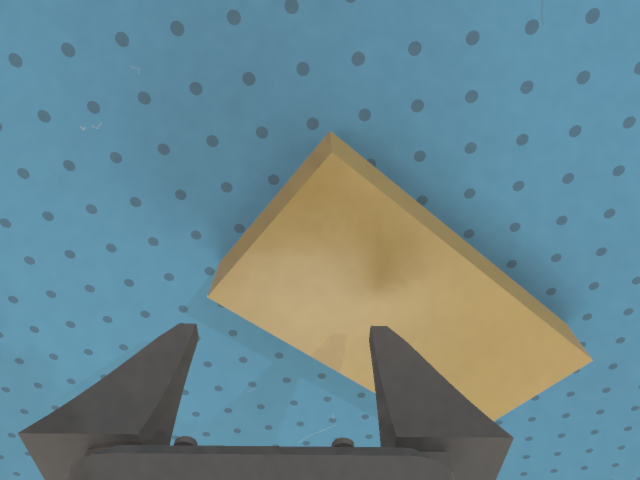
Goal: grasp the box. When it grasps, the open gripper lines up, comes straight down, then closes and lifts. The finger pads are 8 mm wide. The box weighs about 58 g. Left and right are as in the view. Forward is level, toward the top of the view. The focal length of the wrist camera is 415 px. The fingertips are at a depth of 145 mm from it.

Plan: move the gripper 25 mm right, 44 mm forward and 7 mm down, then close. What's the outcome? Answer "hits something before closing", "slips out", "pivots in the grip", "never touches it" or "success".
never touches it

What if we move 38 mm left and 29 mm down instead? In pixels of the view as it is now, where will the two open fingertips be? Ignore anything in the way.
(120, 280) and (268, 283)

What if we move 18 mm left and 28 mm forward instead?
(125, 264) and (317, 267)
